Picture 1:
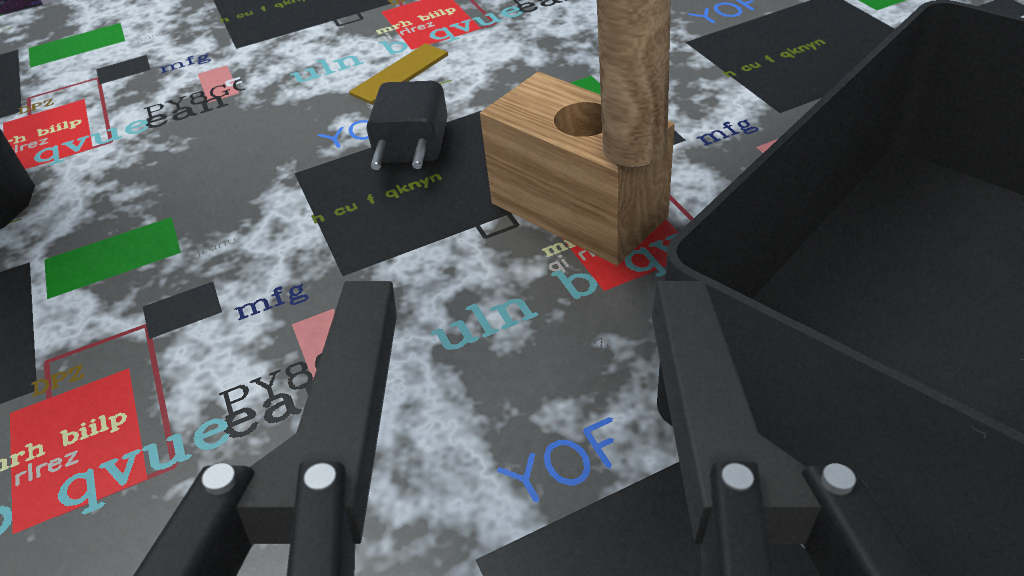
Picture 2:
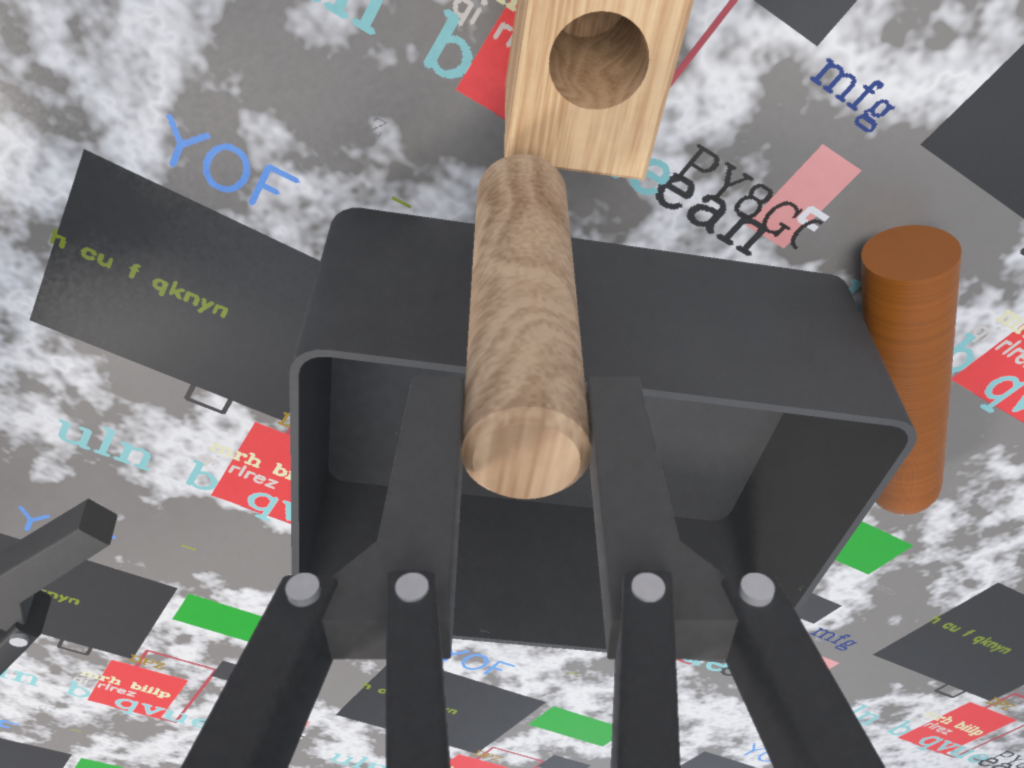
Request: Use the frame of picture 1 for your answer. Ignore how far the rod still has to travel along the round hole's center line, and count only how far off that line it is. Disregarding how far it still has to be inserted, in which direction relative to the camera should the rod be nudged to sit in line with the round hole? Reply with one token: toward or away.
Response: away
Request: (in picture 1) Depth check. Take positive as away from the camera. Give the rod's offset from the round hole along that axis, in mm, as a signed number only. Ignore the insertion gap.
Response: -30
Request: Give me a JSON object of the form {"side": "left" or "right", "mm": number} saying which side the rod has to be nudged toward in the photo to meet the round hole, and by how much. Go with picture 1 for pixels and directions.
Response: {"side": "left", "mm": 19}
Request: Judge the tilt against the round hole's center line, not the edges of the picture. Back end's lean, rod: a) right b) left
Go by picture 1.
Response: b
